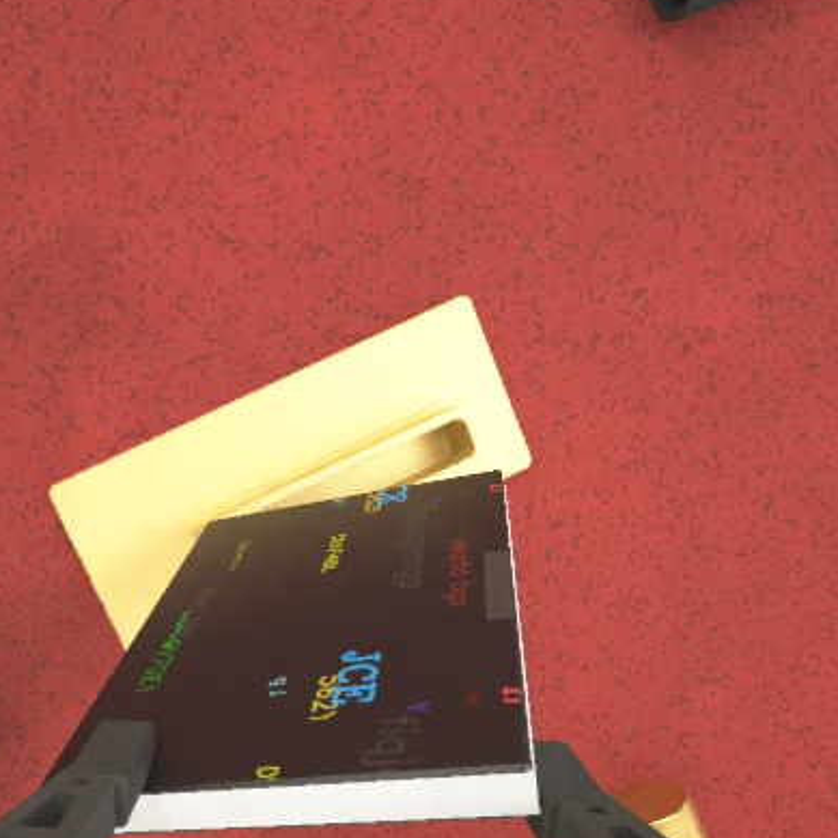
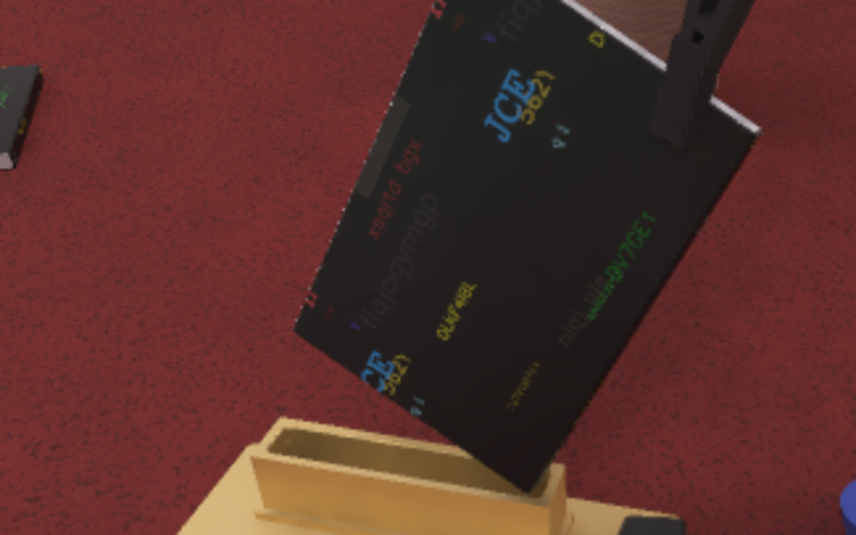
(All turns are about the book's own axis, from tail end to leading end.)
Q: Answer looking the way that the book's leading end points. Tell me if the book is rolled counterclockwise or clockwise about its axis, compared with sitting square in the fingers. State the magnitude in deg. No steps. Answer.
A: counterclockwise, 15°
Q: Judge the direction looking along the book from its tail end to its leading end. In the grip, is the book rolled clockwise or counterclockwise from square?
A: counterclockwise
